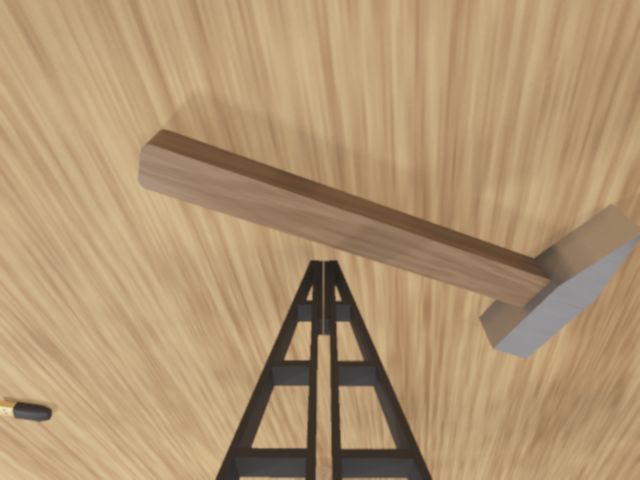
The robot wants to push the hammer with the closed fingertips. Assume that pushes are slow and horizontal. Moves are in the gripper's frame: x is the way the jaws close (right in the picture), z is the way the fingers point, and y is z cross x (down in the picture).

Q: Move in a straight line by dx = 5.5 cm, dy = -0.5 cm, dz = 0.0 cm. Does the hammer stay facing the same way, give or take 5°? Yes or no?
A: No

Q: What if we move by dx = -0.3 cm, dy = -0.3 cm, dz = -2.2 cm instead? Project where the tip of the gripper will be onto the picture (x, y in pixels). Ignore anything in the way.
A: [317, 294]
